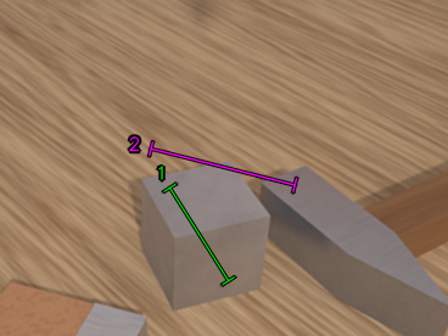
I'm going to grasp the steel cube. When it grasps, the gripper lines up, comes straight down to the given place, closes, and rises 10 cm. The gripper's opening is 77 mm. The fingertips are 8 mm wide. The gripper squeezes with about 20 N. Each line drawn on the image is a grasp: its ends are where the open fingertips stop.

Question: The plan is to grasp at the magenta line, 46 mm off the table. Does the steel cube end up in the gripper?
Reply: No
